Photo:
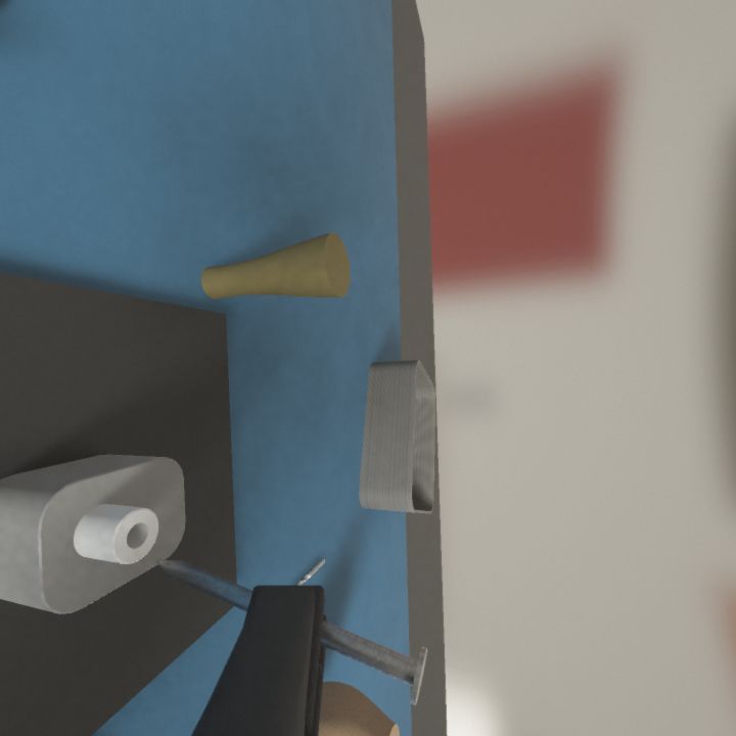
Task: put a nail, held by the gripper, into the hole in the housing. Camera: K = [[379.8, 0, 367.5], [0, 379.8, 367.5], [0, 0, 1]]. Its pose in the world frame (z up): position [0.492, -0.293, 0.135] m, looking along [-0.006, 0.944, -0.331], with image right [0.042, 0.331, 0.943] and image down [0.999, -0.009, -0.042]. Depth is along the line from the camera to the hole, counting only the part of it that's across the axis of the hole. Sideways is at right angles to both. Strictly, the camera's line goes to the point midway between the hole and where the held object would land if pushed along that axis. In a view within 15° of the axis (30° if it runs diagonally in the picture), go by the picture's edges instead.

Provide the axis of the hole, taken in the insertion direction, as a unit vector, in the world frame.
[0.00, 0.00, -1.00]
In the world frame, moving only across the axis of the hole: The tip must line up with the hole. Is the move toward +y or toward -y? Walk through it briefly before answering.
Move toward the bottom of the picture ≈ -4.9 mm, along [0.86, -0.51, 0.00]
Move further from the camera ≈ -6.8 mm, along [0.51, 0.86, 0.00]
y: -4.9 × -0.51 + -6.8 × 0.86 = -3.3 mm
So: -y
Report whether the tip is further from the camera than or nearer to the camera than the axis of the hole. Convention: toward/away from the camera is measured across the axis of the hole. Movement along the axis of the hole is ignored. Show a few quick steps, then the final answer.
Tip at (157, 561), hole at (137, 535)
Gap along the axis ≈ 2.5 mm
Pushed straight in, it lands at (150, 559)
Its miss has a component of 21.0 px further from the camera
Scale that way ≈ 3.09 px/mm
Offset = 21.0 / 3.09 = 6.8 mm
So: further
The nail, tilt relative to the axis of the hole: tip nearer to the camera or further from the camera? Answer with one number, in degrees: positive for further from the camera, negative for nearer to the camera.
-6
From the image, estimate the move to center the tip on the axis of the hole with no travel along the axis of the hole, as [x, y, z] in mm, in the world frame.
[-7.7, -3.3, 0.0]
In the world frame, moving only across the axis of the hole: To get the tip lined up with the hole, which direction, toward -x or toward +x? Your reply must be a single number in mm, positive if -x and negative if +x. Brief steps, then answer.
Move toward the bottom of the picture ≈ -4.9 mm, along [0.86, -0.51, 0.00]
Move further from the camera ≈ -6.8 mm, along [0.51, 0.86, 0.00]
x: -4.9 × 0.86 + -6.8 × 0.51 = -7.7 mm
So: 7.7
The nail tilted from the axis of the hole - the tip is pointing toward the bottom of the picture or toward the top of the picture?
up
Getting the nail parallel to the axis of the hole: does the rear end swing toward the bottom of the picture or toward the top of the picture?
up
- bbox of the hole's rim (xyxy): [126, 522, 148, 548]
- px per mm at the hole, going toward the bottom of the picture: 4.6
